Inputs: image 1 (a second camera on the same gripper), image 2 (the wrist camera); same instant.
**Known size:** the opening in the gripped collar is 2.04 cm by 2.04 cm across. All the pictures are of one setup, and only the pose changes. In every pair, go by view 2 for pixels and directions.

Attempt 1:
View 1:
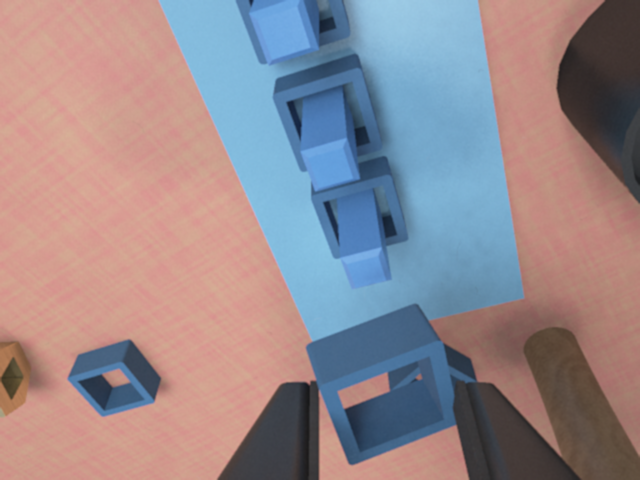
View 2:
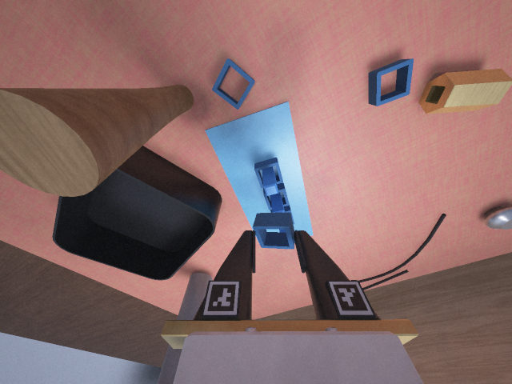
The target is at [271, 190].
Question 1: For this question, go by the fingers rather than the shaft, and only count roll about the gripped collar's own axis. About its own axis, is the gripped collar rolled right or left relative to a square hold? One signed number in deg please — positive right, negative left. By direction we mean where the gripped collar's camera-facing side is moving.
-16

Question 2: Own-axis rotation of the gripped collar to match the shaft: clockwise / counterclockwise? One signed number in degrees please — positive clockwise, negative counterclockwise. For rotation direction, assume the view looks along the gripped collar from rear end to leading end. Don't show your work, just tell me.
-3

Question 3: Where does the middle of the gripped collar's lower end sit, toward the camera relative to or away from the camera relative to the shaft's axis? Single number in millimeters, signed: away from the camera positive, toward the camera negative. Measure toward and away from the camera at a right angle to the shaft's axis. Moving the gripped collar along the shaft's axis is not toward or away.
+4.5

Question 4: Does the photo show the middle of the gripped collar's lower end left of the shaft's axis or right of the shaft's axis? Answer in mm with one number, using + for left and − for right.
-0.5

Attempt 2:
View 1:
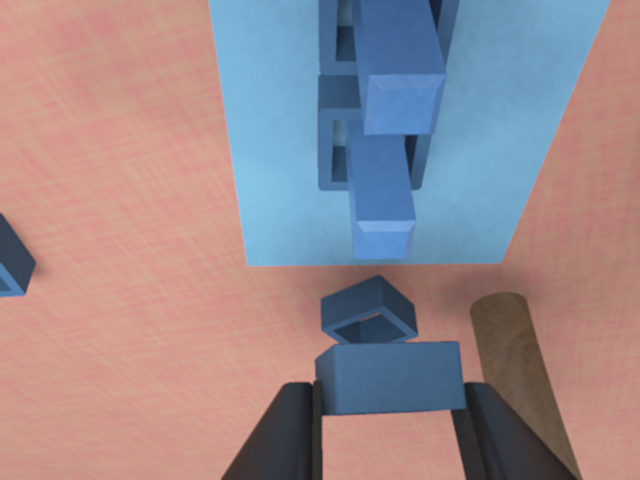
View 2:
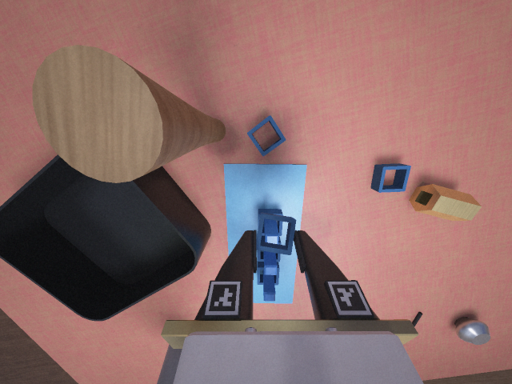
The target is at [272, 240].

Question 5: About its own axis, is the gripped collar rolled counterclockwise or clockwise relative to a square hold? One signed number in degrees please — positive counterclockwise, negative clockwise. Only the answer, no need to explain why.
-9

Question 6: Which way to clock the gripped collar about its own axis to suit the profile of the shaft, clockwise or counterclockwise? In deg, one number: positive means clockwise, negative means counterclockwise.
-8

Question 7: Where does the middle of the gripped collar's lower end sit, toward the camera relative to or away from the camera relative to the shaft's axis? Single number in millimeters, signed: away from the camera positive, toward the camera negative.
-19.4

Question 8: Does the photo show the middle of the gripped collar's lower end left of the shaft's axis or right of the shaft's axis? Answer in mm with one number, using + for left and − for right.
-3.2

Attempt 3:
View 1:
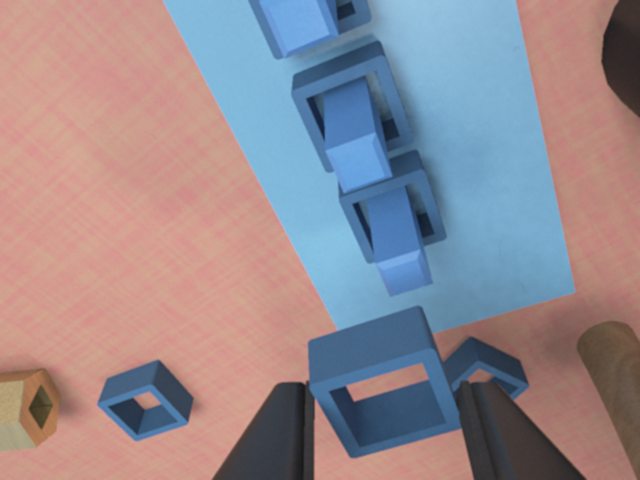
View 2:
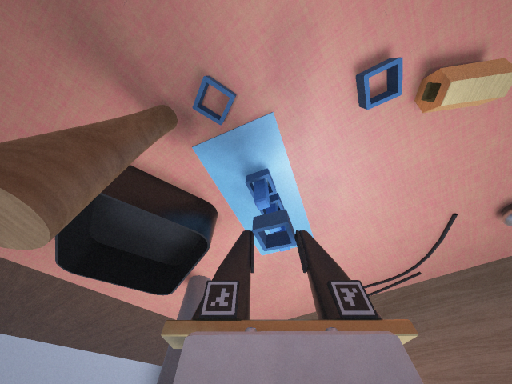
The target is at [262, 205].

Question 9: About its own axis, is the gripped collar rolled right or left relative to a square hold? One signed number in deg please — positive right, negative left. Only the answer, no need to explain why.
-21

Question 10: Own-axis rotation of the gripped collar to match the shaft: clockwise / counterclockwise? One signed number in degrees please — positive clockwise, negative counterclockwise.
-1

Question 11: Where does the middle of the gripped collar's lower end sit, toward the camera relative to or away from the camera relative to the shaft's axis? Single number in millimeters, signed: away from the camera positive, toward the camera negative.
-2.0

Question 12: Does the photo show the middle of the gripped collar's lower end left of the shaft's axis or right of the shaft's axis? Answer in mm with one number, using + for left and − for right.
-9.1

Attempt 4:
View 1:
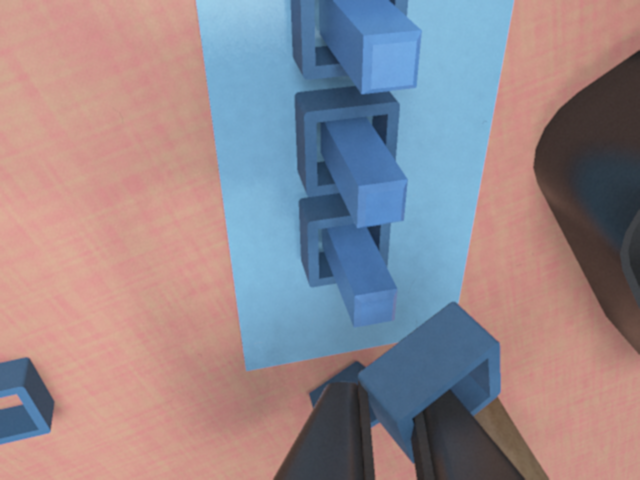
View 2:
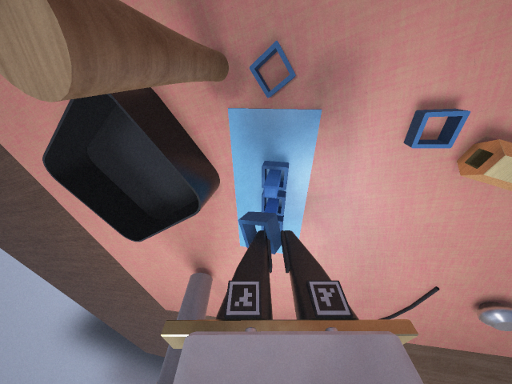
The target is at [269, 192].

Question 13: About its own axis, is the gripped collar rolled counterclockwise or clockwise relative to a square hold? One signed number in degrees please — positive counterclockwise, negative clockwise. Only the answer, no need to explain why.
+17

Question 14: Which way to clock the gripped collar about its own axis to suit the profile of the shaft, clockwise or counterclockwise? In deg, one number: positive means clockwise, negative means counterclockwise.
+18

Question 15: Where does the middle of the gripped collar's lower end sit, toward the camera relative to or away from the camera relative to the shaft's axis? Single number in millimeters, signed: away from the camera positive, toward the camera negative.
+12.7

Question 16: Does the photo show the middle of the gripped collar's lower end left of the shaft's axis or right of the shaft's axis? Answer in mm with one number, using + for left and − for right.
-4.0
